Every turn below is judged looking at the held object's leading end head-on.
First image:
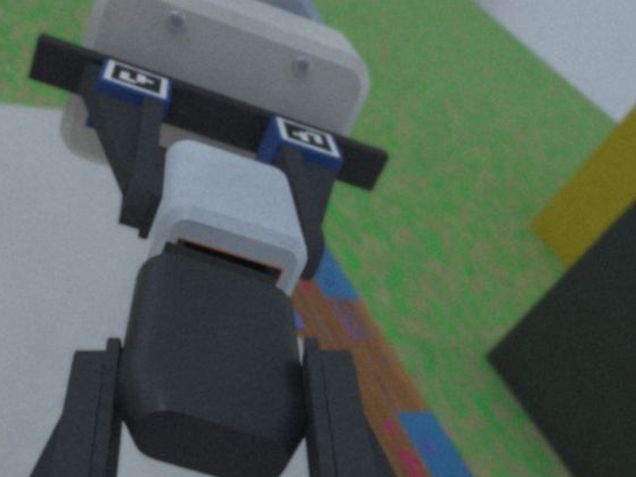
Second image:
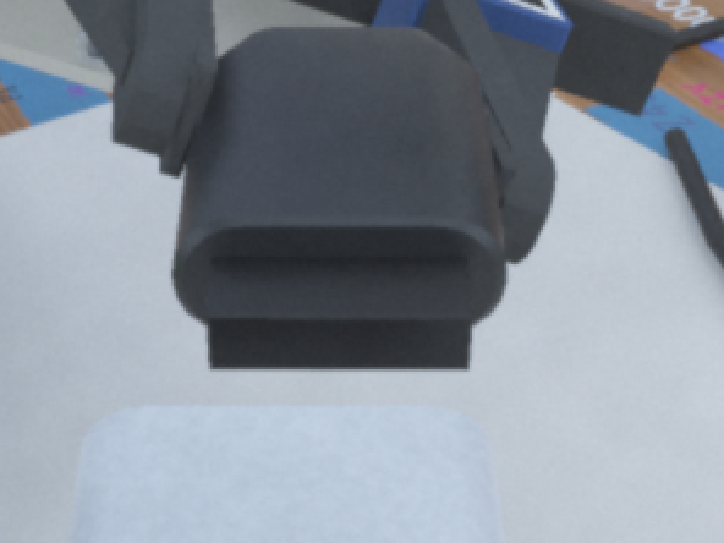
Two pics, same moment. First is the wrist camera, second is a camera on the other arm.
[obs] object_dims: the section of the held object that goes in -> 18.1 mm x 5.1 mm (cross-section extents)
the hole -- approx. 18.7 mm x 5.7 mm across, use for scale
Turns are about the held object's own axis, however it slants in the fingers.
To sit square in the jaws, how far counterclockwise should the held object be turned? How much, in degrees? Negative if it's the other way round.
-21
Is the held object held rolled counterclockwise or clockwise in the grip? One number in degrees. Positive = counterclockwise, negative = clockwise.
21
